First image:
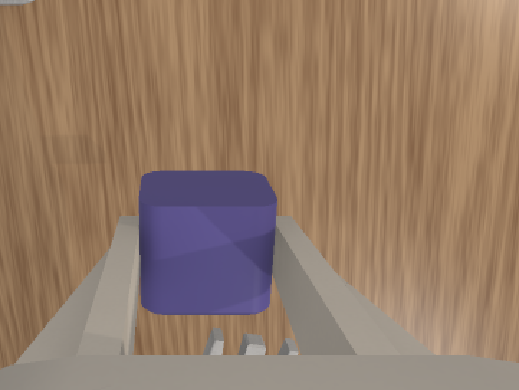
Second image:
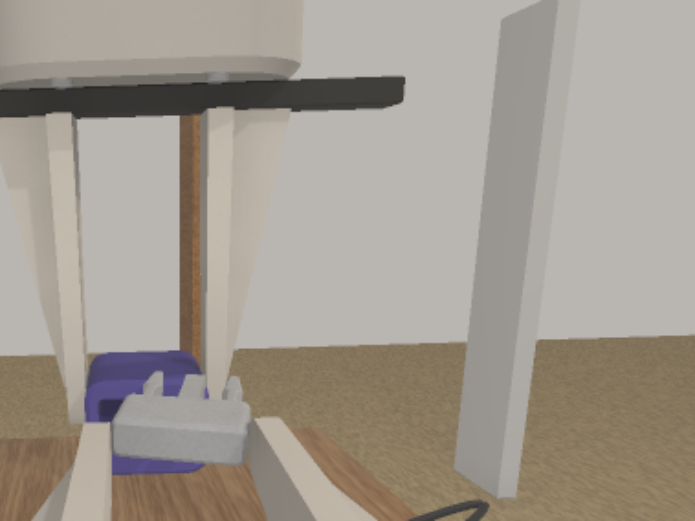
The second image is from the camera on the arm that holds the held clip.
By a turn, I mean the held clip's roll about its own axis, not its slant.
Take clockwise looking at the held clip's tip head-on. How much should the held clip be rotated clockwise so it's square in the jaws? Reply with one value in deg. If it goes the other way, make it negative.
2.2
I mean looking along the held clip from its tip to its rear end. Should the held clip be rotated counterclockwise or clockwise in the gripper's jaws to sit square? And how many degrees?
clockwise, 2.2°
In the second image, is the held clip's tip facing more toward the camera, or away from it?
away
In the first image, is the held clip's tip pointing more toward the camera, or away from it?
toward
